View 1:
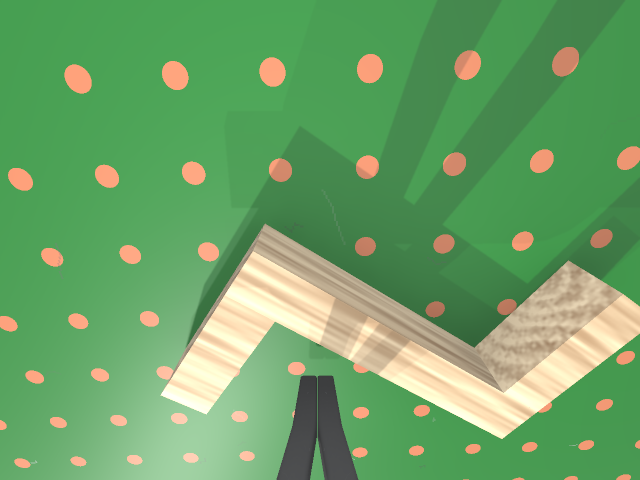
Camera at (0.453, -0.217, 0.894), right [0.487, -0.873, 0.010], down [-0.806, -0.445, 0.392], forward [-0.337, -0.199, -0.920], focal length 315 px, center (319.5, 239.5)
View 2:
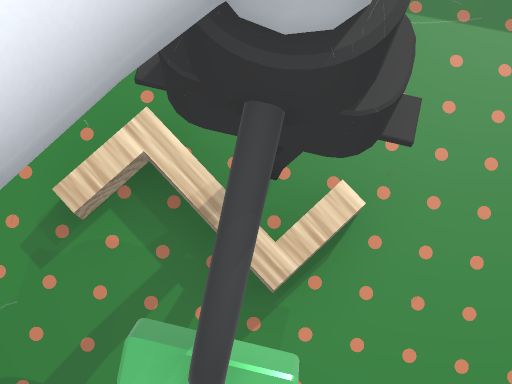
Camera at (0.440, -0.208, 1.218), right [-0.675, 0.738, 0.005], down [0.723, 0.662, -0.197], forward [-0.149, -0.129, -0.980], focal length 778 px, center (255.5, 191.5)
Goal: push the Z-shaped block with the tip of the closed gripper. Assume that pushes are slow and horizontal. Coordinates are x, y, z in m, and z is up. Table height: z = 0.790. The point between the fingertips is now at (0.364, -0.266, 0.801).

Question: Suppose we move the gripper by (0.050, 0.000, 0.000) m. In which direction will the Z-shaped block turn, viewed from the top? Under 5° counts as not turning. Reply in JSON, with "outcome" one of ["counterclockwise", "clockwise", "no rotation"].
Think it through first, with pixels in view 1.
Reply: The push goes from (317, 383) to (387, 290).
In view 1, it goes mostly up.
The center of mass is at (389, 336).
The push's line passes left of the center of mass.
Pushing up, left of the center of mass, turns it clockwise.
Answer: {"outcome": "clockwise"}

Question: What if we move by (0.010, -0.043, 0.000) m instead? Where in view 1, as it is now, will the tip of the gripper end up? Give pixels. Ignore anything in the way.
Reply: (419, 404)
